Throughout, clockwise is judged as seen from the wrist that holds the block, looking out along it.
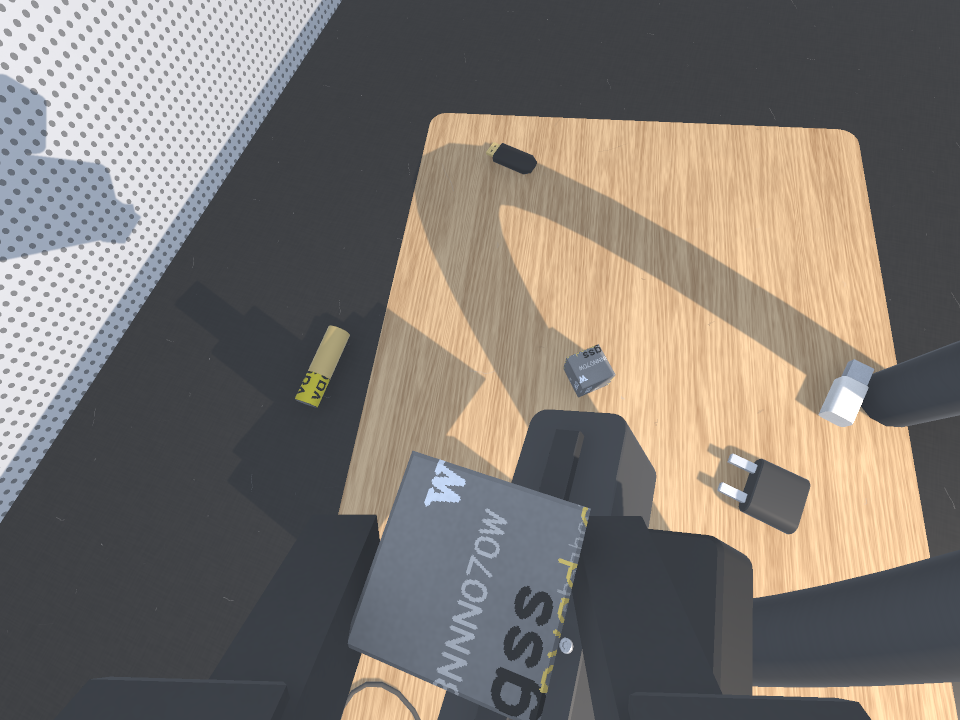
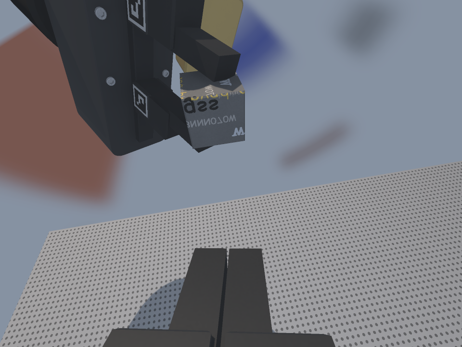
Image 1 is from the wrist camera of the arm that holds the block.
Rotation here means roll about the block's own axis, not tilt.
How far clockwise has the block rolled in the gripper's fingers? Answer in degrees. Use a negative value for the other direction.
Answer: 17.7
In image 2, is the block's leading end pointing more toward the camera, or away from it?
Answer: toward
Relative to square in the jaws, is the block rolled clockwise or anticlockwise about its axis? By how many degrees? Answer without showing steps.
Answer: clockwise, 17.7 degrees
